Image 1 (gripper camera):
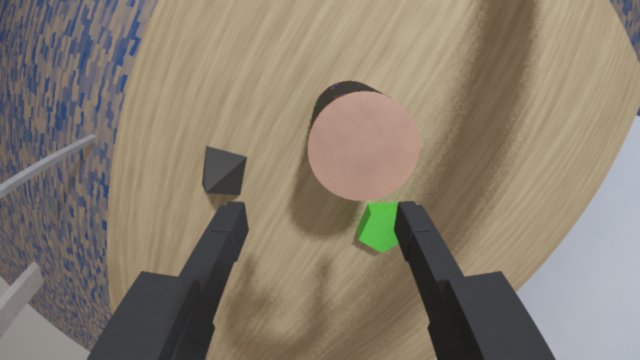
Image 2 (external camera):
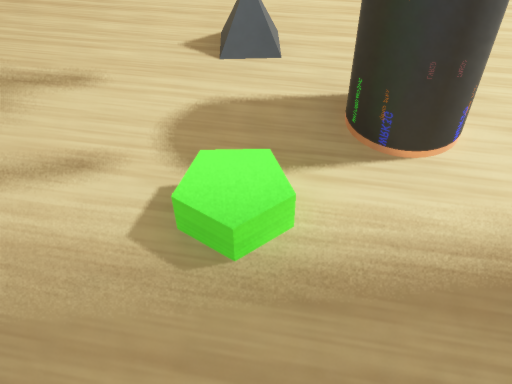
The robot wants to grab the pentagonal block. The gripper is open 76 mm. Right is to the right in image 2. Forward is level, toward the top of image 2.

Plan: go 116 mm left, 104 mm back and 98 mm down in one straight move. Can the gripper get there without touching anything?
Yes.
